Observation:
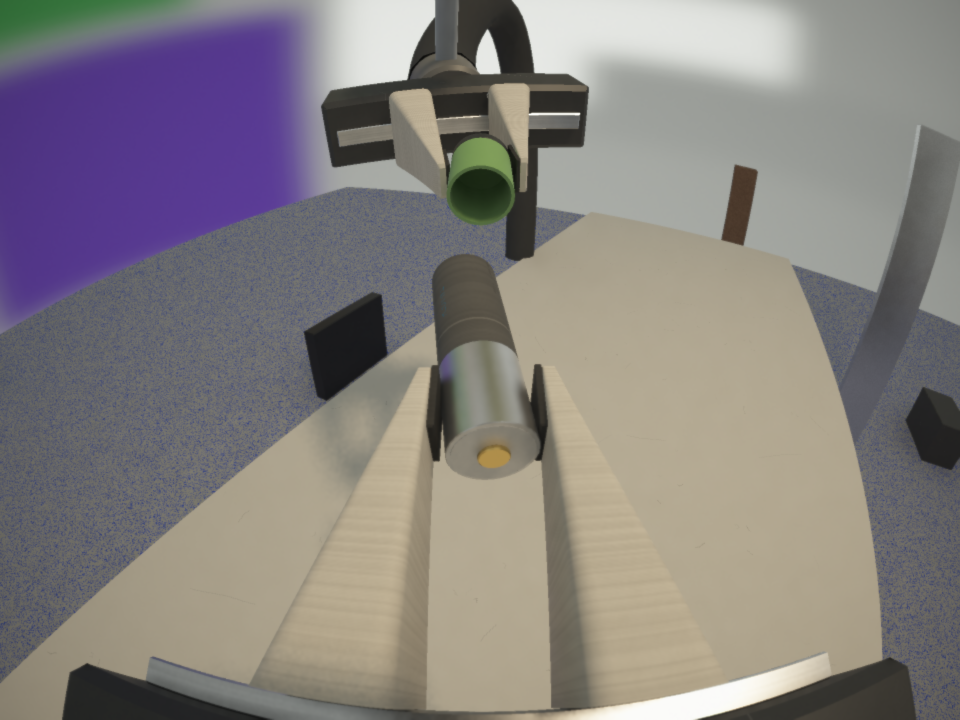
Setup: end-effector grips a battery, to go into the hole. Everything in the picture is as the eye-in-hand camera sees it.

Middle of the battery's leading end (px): [463, 281]
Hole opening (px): [480, 196]
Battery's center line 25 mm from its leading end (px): [471, 327]
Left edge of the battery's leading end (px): [431, 282]
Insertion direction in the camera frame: [0.00, -0.74, 0.68]
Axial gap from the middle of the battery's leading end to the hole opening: 28 mm
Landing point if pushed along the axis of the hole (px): [465, 237]

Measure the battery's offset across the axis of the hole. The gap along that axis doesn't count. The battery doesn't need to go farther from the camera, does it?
No, it doesn't.

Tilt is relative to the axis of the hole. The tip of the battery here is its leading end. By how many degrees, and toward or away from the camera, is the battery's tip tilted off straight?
5.3 degrees, away from the camera.

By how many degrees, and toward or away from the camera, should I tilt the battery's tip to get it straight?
5.3 degrees, toward the camera.
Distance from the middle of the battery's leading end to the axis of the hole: 18 mm
